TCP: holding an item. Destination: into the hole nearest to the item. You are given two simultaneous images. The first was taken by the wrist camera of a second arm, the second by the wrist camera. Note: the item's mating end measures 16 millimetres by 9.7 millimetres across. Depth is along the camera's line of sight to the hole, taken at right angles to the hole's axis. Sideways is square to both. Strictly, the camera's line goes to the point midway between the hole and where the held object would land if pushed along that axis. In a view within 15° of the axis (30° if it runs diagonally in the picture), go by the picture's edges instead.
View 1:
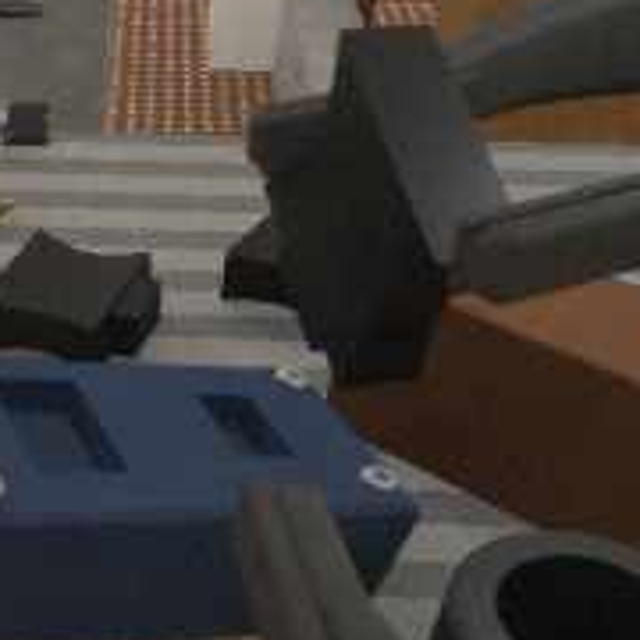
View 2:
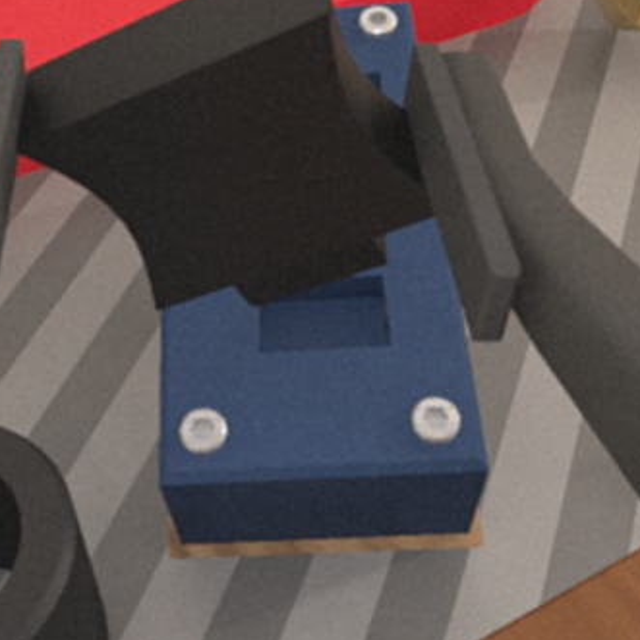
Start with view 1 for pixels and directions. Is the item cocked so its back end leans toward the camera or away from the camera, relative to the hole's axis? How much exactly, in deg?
Toward, 27°

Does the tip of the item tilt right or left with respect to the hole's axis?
Left

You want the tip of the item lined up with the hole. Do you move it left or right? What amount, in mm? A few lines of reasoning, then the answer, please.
Tip at (322, 302), hole at (245, 425)
Gap along the axis ≈ 21.2 mm
Pushed straight in, it lands at (267, 426)
Its miss has a component of 20.5 px right
Scale that way ≈ 6.62 px/mm
Offset = 20.5 / 6.62 = 3.1 mm
Answer: Left, 3.1 mm

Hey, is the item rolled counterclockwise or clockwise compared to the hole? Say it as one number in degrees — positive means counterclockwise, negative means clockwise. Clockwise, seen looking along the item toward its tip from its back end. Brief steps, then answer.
Across its tip, its midline runs from (305, 258) to (339, 348)
Matched to the hole, that would run from (305, 258) to (339, 348)
So it's rolled about 0°
Answer: 0

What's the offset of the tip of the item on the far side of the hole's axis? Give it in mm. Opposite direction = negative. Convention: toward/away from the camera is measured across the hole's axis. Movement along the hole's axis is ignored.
2.2

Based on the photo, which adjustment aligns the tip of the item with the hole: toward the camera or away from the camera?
Toward

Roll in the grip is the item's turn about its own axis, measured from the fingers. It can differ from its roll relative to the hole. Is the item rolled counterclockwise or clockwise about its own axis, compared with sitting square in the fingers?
Clockwise

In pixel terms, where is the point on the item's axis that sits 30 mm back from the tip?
(424, 150)

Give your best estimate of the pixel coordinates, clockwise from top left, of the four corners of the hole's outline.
(195, 394), (248, 395), (297, 457), (241, 457)

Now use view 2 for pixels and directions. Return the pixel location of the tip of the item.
(319, 253)

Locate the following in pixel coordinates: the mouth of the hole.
(322, 313)

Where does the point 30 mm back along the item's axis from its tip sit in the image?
(173, 59)

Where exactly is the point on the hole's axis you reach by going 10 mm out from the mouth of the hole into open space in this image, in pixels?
(321, 274)

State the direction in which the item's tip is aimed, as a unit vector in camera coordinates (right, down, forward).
[0.51, 0.66, 0.56]

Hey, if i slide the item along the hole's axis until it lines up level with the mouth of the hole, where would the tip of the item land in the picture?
(321, 340)
